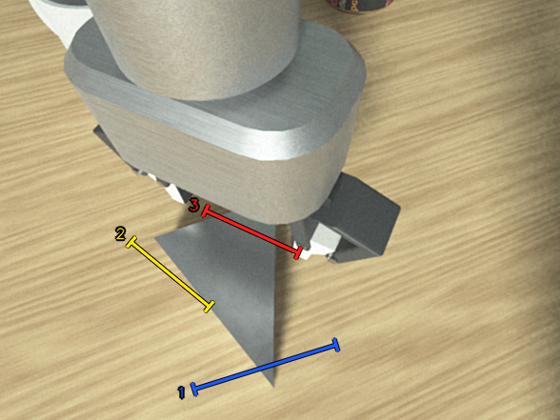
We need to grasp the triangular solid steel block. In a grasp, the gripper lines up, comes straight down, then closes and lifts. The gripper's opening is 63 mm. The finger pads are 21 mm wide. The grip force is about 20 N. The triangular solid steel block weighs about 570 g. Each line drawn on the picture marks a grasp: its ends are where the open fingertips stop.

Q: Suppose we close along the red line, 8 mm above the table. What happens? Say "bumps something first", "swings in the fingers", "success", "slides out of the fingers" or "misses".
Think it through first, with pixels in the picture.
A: Open fingertips: (205, 210) and (298, 252)
Way in: clear.
The fingers overlap it by 14 mm from their tips.
They meet a corner or a slope.
That's too steep for friction to hold.
Answer: slides out of the fingers
